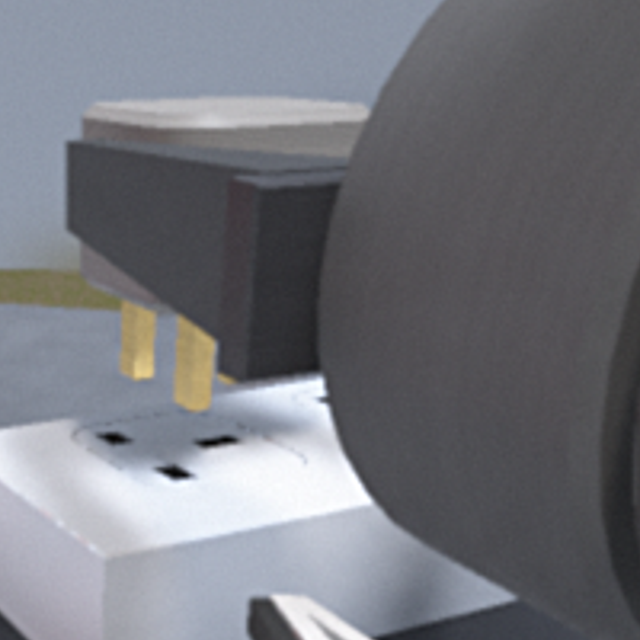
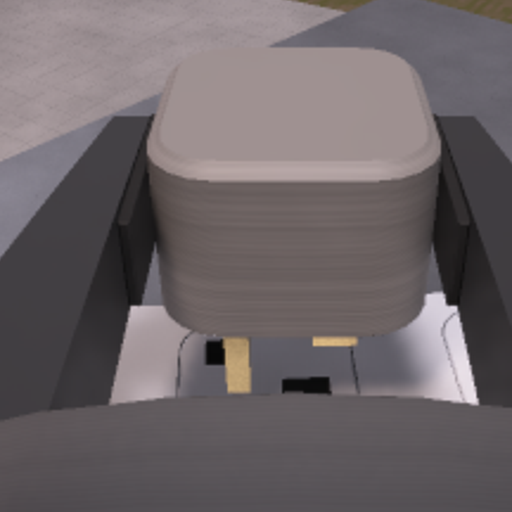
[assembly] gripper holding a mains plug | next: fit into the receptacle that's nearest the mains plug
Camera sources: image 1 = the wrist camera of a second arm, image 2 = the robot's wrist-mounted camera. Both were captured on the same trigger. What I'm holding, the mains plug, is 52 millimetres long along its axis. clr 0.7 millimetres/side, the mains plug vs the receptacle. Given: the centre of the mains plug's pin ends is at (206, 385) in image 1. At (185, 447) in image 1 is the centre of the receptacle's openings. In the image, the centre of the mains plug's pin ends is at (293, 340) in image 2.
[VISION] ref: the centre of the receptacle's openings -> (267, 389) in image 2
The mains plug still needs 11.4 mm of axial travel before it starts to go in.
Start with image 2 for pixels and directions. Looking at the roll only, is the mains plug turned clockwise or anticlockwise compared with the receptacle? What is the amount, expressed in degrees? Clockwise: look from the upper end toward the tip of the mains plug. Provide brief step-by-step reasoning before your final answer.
Across its tip, its midline runs from (232, 340) to (355, 340)
Matched to the receptacle, that would run from (232, 342) to (354, 337)
So it's rolled about 4° clockwise
Final answer: 4° clockwise
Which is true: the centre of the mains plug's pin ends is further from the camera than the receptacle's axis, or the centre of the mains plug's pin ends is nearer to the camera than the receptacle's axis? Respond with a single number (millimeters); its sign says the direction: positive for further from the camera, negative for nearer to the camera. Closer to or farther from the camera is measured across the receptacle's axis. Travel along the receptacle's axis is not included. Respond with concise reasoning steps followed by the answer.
Image 2: tip at (293, 340), receptacle at (267, 389)
Image 1: tip at (206, 385), receptacle at (185, 447)
Let g be the gap along the axis, d the offset away from image 2's camera, and s the offset to the right in image 2
s ≈ 5.1 mm
In image 2 it looks 9.2 mm out along the axis: 0.68 g + 0.73 d - 0.02 s = 9.2
In image 1 it looks 12.2 mm out along the axis: 0.94 g + 0.28 d + 0.17 s = 12.2
Solving: g = 11.4 mm, d = 2.1 mm
Final answer: 2.1
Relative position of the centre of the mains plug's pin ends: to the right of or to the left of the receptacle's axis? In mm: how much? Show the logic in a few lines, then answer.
Tip at (293, 340), receptacle at (267, 389)
Gap along the axis ≈ 11.4 mm
Pushed straight in, it lands at (293, 381)
Its miss has a component of 26.3 px to the right
Scale that way ≈ 5.15 px/mm
Offset = 26.3 / 5.15 = 5.1 mm
Final answer: 5.1 mm right
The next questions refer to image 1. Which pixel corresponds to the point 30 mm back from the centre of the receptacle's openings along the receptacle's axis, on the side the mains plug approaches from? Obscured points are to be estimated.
(194, 294)
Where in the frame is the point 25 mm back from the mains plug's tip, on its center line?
(214, 255)
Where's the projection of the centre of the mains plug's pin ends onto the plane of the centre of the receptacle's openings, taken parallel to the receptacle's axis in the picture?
(202, 441)
